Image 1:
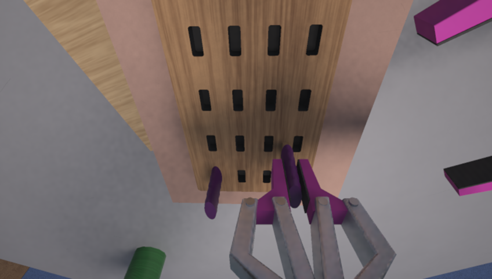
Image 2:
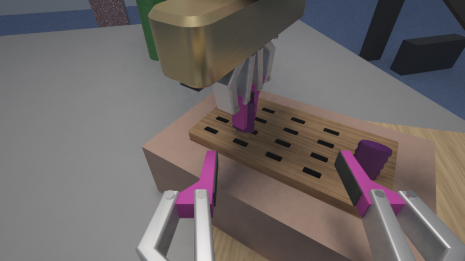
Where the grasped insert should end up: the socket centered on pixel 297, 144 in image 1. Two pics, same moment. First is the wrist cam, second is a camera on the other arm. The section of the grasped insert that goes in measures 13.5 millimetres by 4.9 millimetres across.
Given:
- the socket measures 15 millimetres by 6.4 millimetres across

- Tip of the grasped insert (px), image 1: (285, 148)
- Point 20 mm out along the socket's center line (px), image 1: (301, 164)
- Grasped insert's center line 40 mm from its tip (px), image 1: (294, 196)
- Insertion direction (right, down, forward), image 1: [0.04, -0.63, 0.77]
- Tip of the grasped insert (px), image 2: (243, 134)
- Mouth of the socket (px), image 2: (240, 142)
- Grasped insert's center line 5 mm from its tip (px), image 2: (243, 130)
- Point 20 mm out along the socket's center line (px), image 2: (240, 126)
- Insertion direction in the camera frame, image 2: [0.01, 0.76, 0.65]
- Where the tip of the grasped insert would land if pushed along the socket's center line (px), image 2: (243, 136)
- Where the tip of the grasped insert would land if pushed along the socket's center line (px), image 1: (285, 146)
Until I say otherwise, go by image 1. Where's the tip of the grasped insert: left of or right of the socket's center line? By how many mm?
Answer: Left, 8.4 mm
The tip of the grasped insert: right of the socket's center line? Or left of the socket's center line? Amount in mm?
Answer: Left, 8.4 mm
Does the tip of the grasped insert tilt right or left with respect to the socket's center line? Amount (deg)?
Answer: Left, 1°
